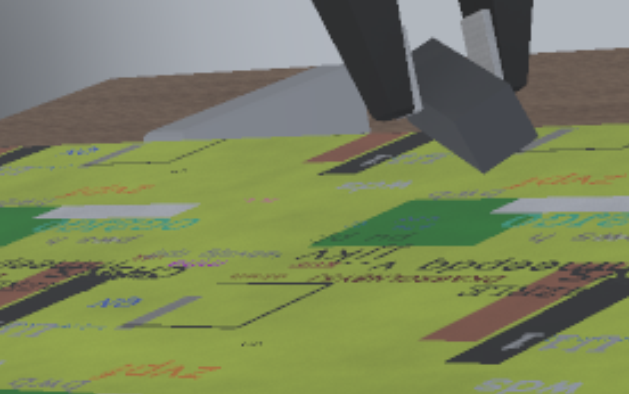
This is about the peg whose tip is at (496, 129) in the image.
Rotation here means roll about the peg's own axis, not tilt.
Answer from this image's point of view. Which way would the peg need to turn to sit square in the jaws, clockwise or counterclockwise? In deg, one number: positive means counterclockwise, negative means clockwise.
-24
